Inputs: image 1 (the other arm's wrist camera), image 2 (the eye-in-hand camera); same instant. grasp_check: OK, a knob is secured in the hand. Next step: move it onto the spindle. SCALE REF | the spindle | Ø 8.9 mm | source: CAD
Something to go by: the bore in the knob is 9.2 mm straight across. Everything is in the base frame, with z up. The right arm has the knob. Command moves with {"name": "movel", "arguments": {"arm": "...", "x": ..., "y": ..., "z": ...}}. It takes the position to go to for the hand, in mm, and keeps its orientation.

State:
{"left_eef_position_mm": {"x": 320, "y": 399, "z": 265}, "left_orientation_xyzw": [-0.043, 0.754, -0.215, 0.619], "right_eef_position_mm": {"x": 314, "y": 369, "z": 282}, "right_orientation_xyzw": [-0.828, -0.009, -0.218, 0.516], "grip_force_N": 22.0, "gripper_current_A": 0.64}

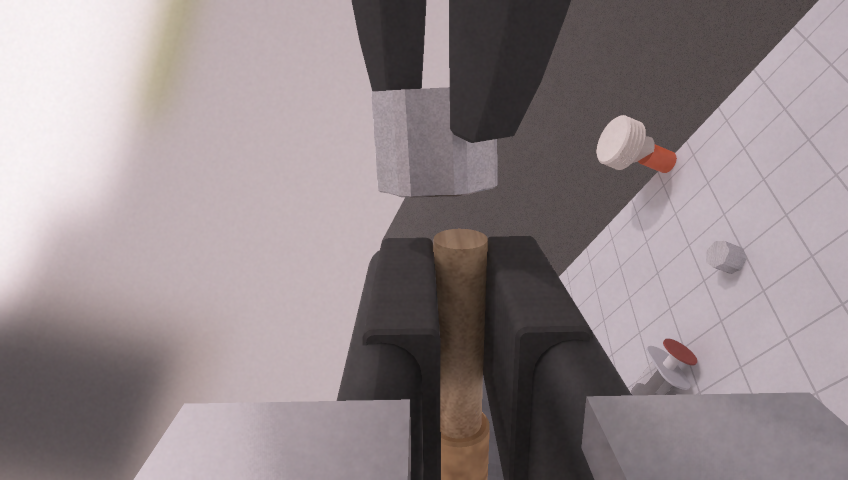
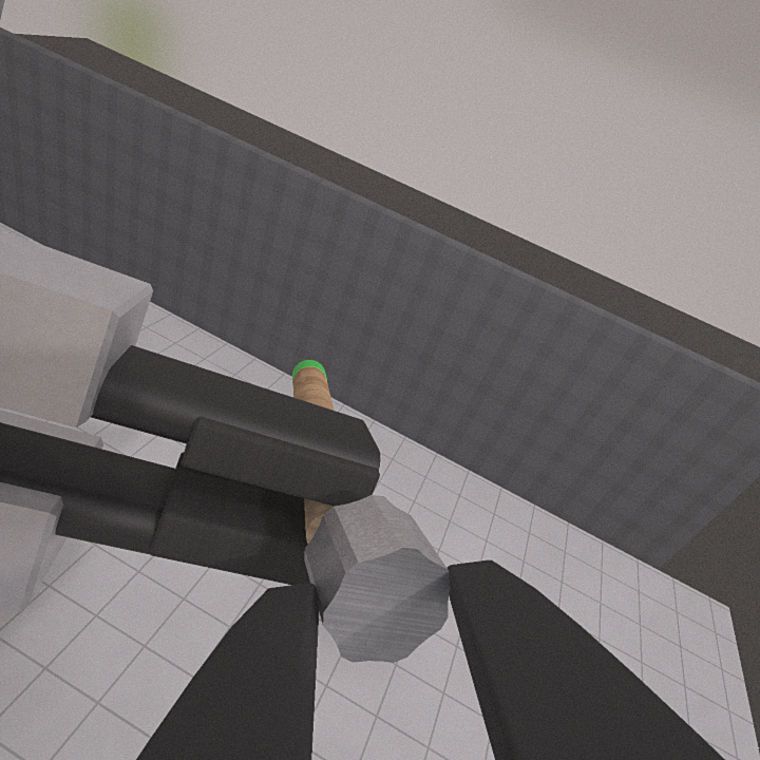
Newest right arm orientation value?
[-0.828, -0.009, -0.218, 0.516]
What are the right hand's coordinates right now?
{"x": 314, "y": 369, "z": 282}
